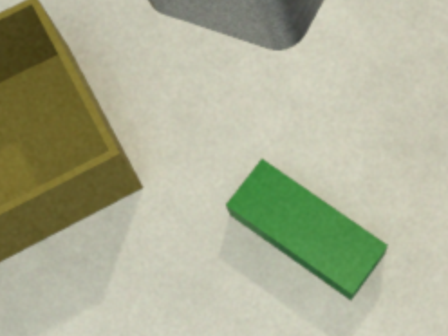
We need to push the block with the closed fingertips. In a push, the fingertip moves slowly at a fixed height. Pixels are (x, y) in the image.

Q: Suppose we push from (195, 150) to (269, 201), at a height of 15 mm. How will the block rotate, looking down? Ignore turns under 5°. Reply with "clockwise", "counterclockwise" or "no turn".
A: no turn

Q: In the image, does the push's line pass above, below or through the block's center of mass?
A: Through it

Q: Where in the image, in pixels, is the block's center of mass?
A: (306, 229)
